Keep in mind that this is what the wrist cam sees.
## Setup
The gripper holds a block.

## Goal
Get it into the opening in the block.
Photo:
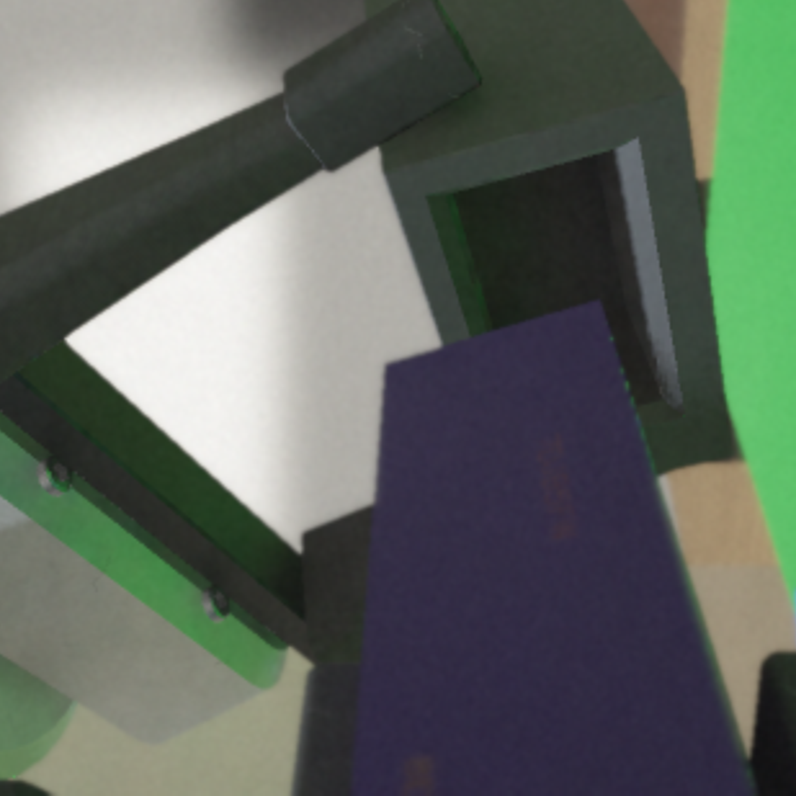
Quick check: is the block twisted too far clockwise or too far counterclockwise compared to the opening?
counterclockwise
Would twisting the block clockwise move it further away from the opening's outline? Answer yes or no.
No
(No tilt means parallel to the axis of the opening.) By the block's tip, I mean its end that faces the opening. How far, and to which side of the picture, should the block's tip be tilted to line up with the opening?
3° to the left
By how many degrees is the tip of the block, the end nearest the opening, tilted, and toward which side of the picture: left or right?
3° to the right
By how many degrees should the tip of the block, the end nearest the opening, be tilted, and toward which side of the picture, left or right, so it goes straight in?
3° to the left
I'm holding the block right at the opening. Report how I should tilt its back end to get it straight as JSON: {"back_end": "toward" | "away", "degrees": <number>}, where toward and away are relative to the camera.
{"back_end": "away", "degrees": 10}
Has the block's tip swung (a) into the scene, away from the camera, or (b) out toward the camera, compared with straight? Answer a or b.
a
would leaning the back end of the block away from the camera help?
yes
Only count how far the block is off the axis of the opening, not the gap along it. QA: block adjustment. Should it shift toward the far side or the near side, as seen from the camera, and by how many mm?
Far side, 7.9 mm
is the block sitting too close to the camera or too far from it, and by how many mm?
too close to the camera, 7.9 mm
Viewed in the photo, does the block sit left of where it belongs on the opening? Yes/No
Yes
